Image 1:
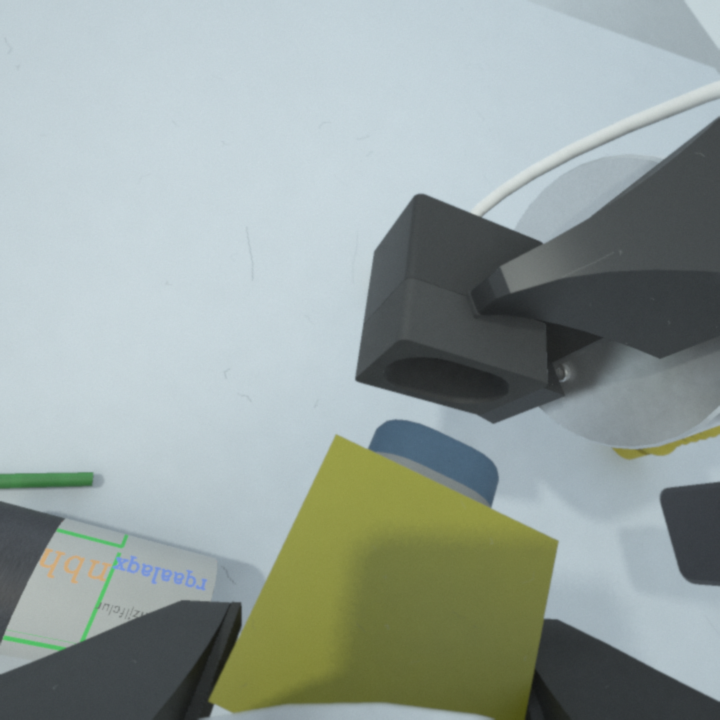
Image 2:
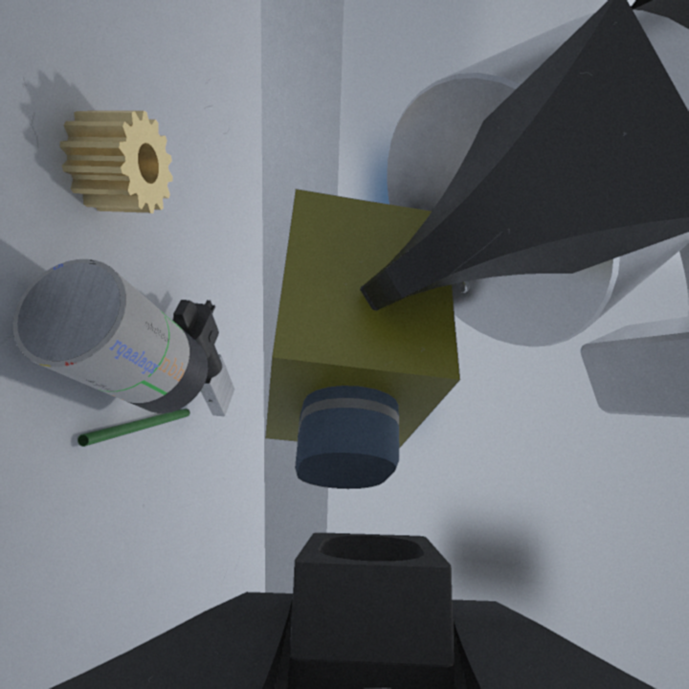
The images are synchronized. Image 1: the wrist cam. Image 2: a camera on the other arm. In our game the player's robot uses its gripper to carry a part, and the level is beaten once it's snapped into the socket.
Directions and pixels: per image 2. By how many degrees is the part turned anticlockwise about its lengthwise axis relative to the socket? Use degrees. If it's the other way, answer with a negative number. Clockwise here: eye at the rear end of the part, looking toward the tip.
11

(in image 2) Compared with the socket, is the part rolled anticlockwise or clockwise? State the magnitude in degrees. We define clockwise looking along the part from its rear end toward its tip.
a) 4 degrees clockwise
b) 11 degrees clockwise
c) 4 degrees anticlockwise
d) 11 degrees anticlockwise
d

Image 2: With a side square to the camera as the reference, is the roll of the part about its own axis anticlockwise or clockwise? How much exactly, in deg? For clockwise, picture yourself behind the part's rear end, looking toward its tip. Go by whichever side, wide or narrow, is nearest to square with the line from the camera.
anticlockwise, 9 degrees

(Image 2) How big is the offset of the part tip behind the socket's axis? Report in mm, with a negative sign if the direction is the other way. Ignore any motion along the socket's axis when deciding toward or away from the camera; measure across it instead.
-1.7

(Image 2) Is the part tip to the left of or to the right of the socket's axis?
left

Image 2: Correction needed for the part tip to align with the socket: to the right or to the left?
right

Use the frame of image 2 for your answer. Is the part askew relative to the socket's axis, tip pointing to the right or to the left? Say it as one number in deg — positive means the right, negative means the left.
-1

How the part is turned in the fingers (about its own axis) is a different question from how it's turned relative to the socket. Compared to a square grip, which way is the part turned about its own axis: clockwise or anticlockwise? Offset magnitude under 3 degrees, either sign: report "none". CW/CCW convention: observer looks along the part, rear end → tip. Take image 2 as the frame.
clockwise

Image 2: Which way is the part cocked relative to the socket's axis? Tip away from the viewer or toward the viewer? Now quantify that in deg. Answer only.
toward, 16 degrees
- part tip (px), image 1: (437, 451)
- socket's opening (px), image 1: (446, 382)
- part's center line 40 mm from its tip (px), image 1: (360, 668)
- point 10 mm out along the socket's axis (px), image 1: (443, 430)
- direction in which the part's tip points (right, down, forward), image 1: [0.39, -0.78, 0.49]
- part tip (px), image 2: (344, 473)
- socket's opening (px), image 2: (370, 546)
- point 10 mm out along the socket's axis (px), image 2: (371, 489)
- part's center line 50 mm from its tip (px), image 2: (353, 264)
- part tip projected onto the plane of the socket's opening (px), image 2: (342, 547)
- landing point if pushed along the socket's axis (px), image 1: (441, 391)

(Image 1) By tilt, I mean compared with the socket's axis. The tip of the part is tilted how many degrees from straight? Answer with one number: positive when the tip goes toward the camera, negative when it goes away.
-9°

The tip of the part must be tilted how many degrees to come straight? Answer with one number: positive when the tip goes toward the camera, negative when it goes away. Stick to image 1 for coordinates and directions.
+9°
